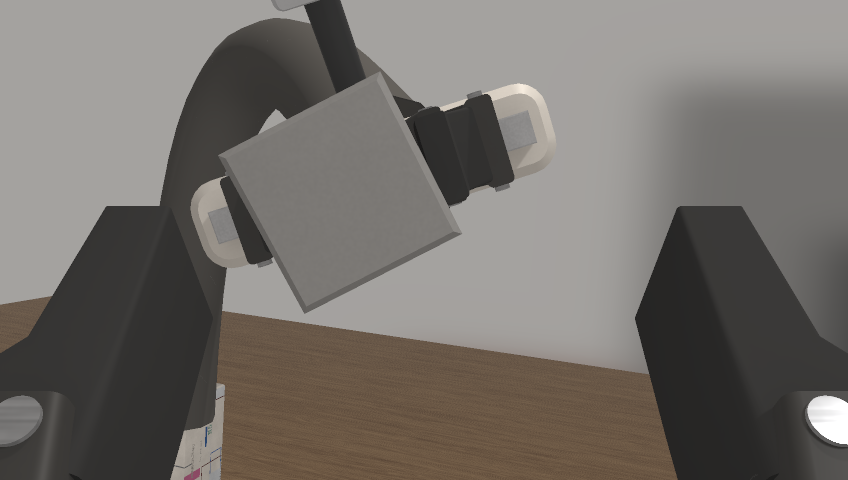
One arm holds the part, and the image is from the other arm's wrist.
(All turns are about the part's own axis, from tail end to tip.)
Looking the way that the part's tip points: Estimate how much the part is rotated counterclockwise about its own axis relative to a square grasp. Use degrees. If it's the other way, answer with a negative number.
-9
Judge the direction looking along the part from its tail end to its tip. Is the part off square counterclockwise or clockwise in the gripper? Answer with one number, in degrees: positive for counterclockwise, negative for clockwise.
-9
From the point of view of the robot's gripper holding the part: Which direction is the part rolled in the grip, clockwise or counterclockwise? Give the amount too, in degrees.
Clockwise, 9°
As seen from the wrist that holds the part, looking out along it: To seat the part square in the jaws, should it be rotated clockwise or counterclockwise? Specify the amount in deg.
Counterclockwise, 9°
